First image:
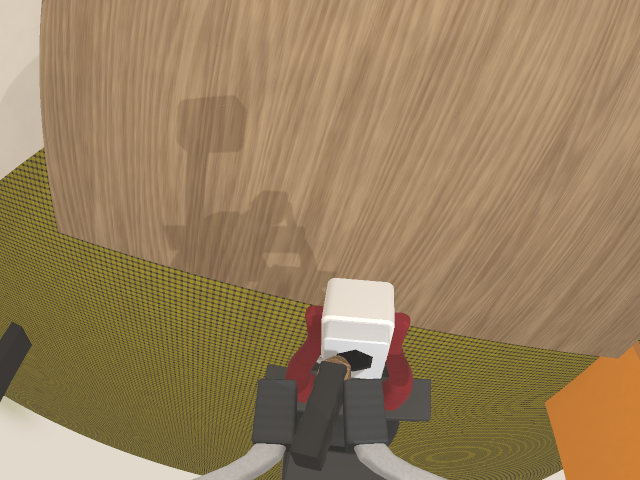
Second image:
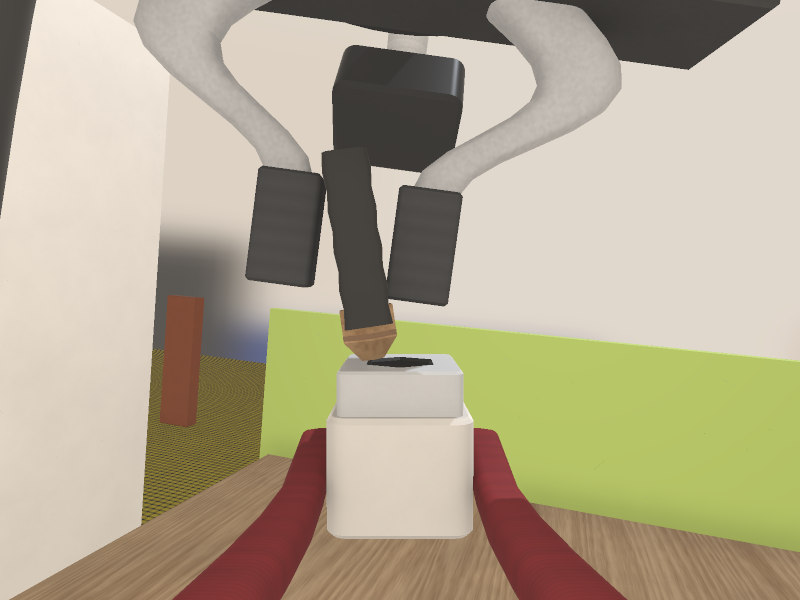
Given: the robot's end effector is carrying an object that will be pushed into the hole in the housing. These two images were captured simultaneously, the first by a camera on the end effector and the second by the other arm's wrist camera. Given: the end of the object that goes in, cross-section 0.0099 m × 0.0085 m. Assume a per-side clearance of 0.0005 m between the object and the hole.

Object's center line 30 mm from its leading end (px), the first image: x=309, y=451
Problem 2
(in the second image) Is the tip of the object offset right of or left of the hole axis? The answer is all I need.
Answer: Left
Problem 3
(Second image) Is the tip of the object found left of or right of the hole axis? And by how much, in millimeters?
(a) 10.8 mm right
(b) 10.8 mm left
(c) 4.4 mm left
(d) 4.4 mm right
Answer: c
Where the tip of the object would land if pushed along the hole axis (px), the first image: x=339, y=358
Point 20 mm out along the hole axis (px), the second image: x=400, y=238
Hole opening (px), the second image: x=400, y=361
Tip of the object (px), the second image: x=372, y=358
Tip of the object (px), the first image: x=339, y=359
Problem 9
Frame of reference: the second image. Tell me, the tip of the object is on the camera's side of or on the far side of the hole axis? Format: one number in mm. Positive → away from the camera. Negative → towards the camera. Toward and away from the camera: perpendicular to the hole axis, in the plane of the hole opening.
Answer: 1.0
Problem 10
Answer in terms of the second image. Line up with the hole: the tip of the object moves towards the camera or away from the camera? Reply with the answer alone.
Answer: Towards
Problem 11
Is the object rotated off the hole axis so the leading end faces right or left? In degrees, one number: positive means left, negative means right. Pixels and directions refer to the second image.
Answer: -8
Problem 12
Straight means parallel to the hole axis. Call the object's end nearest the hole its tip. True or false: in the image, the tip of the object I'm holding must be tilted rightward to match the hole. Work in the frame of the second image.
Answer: False
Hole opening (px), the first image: x=354, y=361
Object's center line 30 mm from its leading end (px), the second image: x=346, y=176
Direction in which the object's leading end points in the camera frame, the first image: [0.27, -0.57, 0.77]
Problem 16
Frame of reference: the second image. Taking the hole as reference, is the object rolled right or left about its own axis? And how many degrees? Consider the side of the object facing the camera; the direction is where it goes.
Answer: Right, 5°
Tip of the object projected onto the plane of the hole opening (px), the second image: x=372, y=361
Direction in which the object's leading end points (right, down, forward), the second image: [0.14, 0.99, 0.02]
